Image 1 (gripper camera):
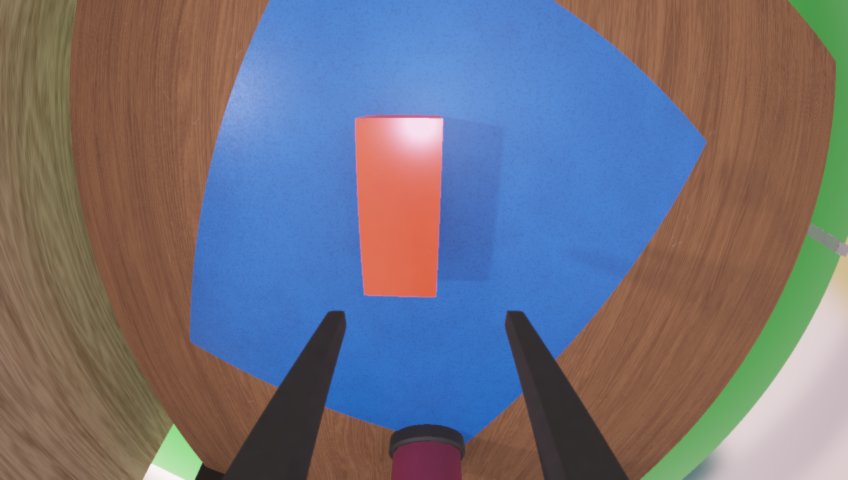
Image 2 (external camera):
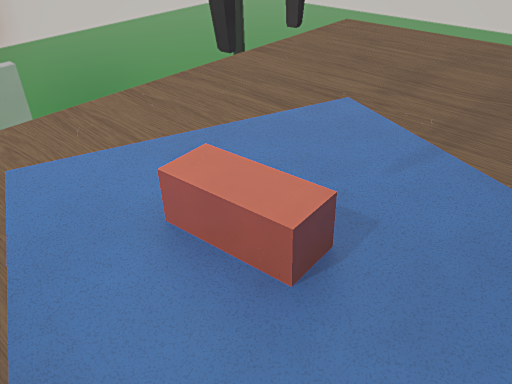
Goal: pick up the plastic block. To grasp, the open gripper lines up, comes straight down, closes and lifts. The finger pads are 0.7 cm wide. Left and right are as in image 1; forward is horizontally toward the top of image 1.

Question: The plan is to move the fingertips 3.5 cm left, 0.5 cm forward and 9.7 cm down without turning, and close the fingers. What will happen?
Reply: A finger hits the plastic block on the way in.

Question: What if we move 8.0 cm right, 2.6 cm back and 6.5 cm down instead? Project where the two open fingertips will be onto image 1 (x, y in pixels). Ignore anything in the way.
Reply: (520, 283) and (602, 280)

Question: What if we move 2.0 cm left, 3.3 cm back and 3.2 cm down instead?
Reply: (327, 329) and (440, 332)

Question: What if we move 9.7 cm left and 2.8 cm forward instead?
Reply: (125, 242) and (217, 242)

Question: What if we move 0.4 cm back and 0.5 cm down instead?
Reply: (350, 319) and (501, 319)

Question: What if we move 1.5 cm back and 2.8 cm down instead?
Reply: (363, 305) and (487, 305)

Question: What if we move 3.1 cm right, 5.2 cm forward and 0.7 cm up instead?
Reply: (443, 165) and (631, 175)

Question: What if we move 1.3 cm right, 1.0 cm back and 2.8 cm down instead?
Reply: (392, 296) and (518, 295)

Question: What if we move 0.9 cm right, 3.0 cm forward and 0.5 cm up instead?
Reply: (361, 243) and (552, 242)
